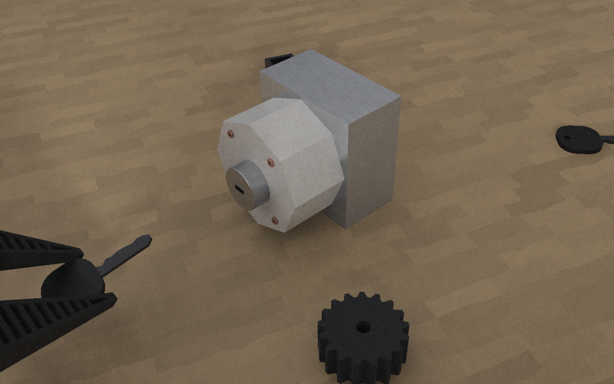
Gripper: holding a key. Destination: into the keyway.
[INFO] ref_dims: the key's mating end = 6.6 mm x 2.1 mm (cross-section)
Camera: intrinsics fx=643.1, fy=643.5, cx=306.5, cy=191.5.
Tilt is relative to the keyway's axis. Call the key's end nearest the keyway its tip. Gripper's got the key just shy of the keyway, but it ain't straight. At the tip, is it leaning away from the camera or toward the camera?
Toward
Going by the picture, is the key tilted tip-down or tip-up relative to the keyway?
tip-up
